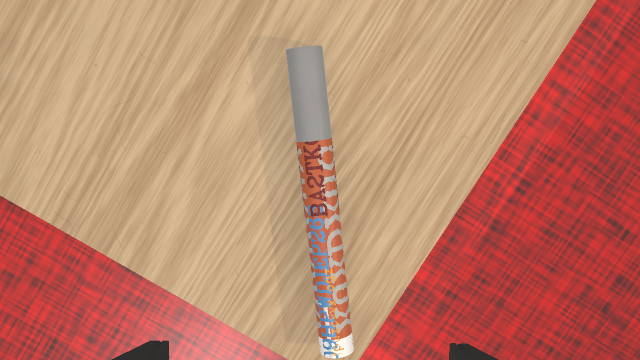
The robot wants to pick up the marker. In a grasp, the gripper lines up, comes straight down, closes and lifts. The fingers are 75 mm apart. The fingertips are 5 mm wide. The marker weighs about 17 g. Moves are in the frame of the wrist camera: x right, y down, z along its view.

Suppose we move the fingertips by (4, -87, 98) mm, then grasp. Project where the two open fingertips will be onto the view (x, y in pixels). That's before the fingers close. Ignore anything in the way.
(238, 86) and (407, 88)

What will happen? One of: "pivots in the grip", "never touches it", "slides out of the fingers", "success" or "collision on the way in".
success

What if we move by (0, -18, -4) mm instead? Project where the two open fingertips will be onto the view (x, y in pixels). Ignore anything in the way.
(165, 284) and (452, 287)

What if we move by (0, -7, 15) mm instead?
(183, 308) and (437, 311)

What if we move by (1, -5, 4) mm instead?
(176, 328) and (449, 330)
